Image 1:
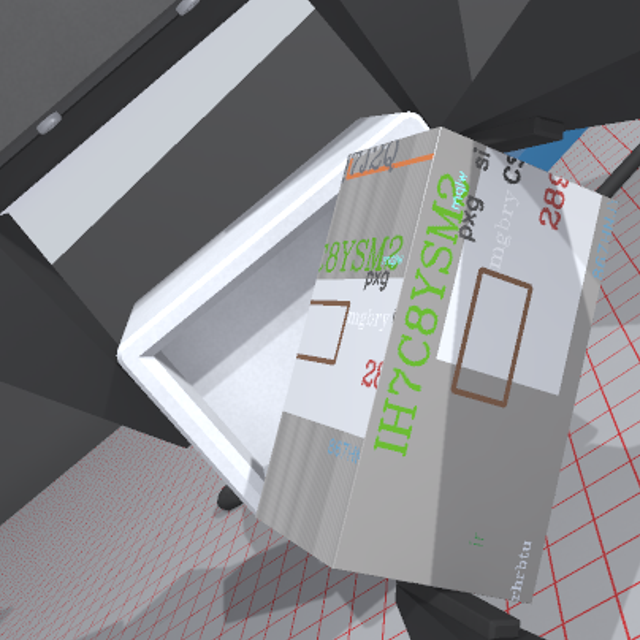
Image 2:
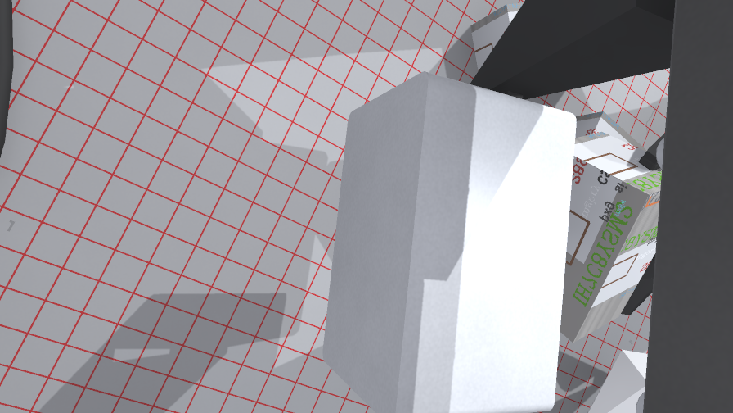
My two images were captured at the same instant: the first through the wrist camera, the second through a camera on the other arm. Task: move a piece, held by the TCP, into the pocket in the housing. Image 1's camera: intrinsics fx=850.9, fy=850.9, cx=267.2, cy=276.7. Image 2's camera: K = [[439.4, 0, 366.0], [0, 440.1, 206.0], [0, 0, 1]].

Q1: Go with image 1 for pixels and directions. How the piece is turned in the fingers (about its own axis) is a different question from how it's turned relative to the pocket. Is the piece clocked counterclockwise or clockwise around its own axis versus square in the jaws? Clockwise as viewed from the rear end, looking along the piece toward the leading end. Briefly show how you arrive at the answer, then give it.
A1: Across its leading end, its midline runs from [344, 534] to [429, 186]
Square in the fingers, that would run from [370, 537] to [405, 179]
So it's rolled about 9° clockwise
Answer: Clockwise

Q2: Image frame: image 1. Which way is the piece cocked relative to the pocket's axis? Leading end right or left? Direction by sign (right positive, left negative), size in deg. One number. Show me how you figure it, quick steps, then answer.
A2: Leading end at [388, 356]
20 mm back along its center line: [462, 366]
If it were straight, that would be at [420, 392]
The difference has a component of 43.4 px right
At about 7.03 px/mm, that's 43.4 / 7.03 = 6.2 mm
Its rear end leans asin(6.2 / 20) = 18° that way, so its leading end points left
Answer: -18

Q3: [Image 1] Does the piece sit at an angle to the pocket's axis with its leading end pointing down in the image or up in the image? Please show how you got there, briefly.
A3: Leading end at [388, 356]
20 mm back along its center line: [462, 366]
If it were straight, that would be at [420, 392]
The difference has a component of 22.0 px up in the image
At about 6.95 px/mm, that's 22.0 / 6.95 = 3.2 mm
Its rear end leans asin(3.2 / 20) = 9° that way, so its leading end points down in the image
Answer: Down

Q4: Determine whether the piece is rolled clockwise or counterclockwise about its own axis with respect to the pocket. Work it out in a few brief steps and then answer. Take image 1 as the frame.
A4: Across its leading end, its midline runs from [344, 534] to [429, 186]
Matched to the pocket, that would run from [264, 487] to [497, 240]
So it's rolled about 33° counterclockwise
Answer: Counterclockwise

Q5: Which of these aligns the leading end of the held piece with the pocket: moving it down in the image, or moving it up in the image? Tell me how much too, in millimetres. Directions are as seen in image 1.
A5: Down, 0.5 mm
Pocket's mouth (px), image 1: [333, 325]
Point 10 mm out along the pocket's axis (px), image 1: [342, 337]
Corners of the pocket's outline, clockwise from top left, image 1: [152, 358], [402, 153], [509, 292], [267, 488]
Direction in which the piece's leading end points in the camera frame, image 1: [-0.39, 0.01, 0.92]
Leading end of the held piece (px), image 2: [562, 247]
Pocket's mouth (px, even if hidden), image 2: [503, 254]
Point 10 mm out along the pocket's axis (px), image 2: [529, 256]
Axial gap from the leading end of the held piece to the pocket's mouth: 25.9 mm
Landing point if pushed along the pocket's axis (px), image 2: [498, 239]
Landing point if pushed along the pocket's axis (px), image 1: [358, 322]

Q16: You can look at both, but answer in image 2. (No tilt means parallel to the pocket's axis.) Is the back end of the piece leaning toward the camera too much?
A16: No
